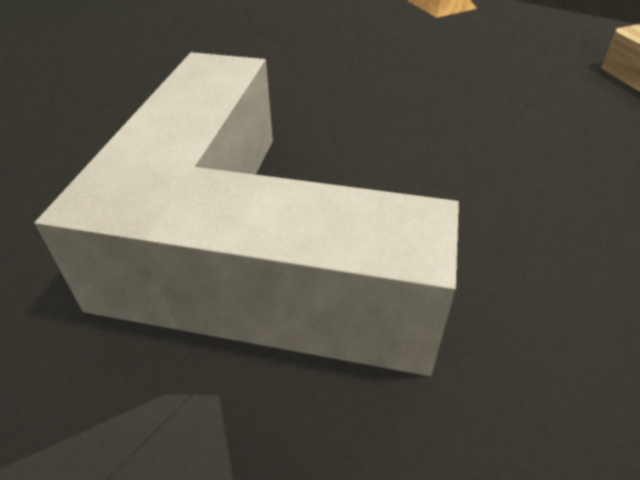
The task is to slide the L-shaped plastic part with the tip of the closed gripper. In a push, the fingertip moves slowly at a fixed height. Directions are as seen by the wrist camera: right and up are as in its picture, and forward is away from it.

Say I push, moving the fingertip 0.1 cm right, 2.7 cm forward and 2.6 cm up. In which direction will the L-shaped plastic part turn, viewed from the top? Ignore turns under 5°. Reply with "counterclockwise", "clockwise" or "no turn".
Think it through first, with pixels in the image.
The push goes from (193, 403) to (224, 269).
In the image, it goes mostly up.
The center of mass is at (231, 207). Projected to the push's height, it's at (233, 221).
The push's line passes through the center of mass.
Pushing up, through the center of mass, slides it with almost no turn.
Answer: no turn

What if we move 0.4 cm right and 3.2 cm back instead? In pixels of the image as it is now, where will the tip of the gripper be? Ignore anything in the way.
(168, 473)
